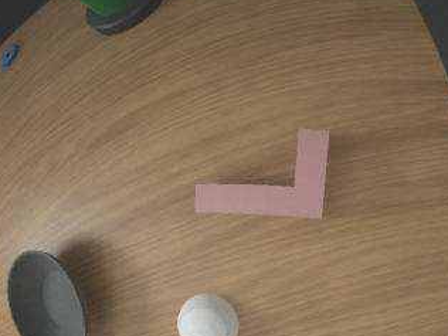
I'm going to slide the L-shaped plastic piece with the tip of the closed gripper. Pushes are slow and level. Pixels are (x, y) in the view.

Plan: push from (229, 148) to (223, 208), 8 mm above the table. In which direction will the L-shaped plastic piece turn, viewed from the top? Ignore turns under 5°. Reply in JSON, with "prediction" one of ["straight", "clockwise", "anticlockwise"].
{"prediction": "anticlockwise"}
